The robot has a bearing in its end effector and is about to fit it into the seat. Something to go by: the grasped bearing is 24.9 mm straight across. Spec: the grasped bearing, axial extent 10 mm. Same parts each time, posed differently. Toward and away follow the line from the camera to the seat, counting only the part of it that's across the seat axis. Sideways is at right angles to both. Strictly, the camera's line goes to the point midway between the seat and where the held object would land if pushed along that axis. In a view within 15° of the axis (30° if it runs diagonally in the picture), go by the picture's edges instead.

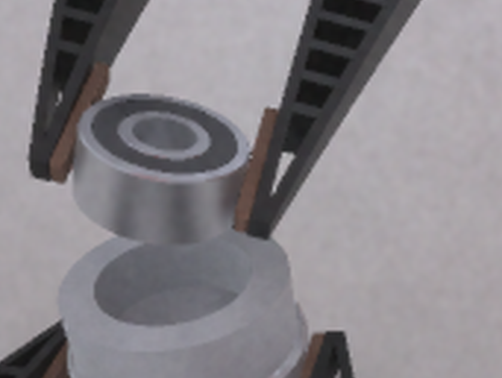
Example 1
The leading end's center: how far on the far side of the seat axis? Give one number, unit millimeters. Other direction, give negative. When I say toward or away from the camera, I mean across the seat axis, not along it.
-0.1
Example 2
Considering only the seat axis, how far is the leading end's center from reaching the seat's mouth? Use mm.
14.4 mm

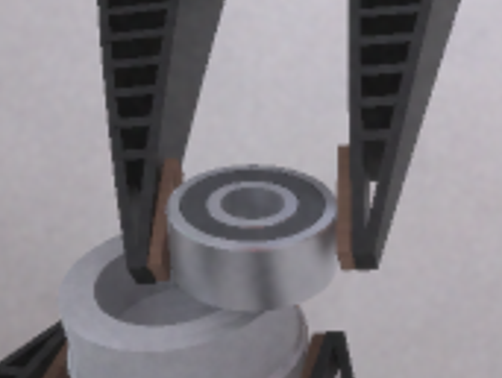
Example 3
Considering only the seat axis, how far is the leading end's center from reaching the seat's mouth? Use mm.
2.9 mm

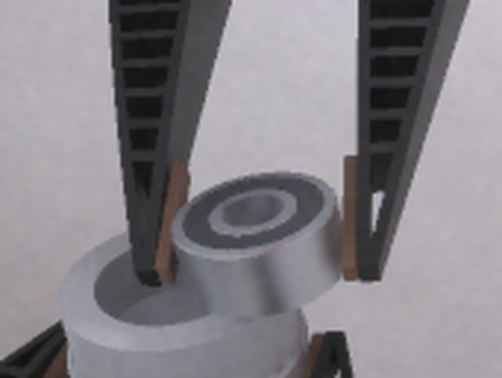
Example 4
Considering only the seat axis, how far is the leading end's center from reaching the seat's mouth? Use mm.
1.2 mm

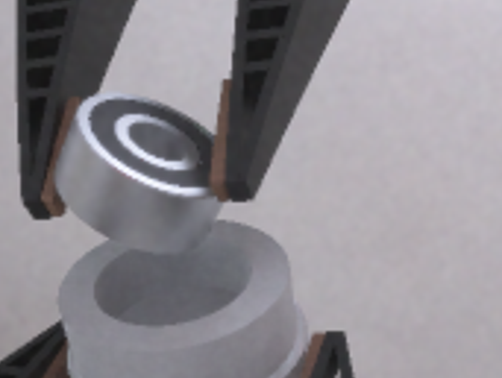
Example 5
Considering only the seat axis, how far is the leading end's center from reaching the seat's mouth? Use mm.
14.0 mm

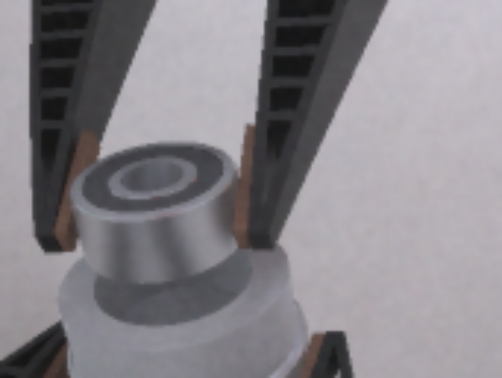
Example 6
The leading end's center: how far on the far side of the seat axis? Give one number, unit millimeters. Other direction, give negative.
0.0
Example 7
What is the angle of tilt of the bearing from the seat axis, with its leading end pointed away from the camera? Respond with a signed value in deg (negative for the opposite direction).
0
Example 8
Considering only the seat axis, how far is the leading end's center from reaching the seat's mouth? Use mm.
7.2 mm

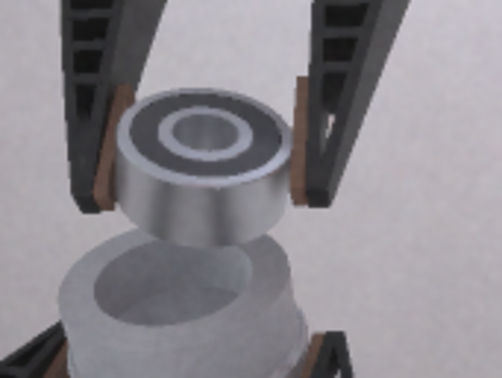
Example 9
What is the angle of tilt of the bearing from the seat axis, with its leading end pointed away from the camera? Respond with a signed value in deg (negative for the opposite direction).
11
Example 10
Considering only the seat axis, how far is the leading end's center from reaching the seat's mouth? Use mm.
14.8 mm

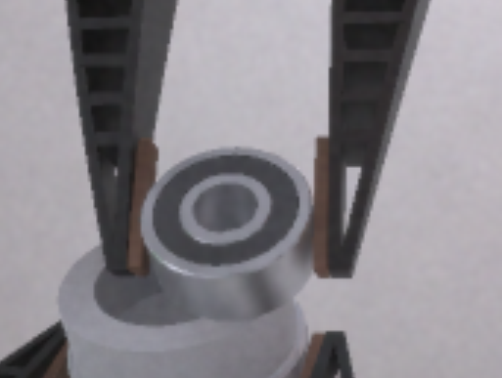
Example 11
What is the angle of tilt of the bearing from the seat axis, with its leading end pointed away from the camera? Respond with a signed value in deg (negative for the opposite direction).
19
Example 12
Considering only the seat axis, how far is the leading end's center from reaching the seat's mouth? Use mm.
4.2 mm

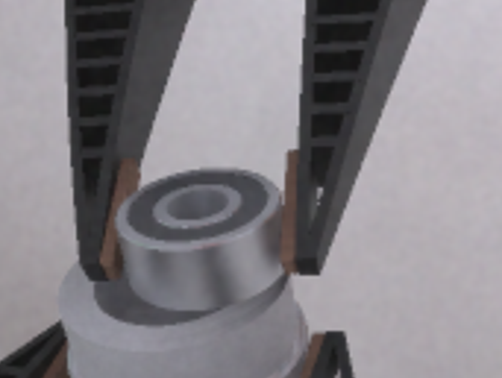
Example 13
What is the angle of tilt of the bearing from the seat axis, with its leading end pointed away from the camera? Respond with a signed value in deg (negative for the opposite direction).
-1
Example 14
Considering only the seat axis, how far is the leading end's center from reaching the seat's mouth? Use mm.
2.3 mm
